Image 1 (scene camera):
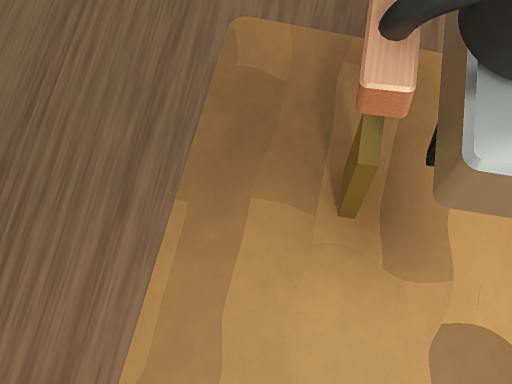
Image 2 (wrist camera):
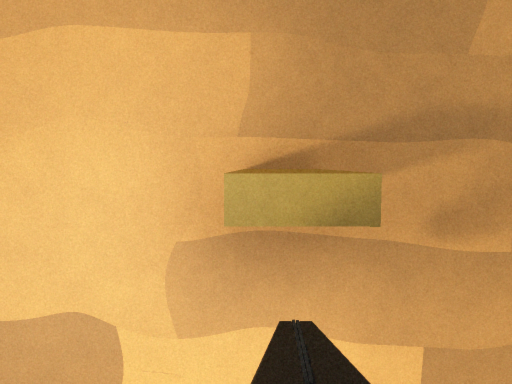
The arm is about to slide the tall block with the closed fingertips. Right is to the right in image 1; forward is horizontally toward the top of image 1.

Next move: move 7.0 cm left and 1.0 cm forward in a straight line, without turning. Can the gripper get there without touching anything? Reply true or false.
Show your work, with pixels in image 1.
Path of the gripper's tip: [436, 160] to [323, 145]
Height above the table: 7.6 cm to 7.6 cm
After 3.1 cm, a finger hits the tall block at [381, 137].
Answer: false
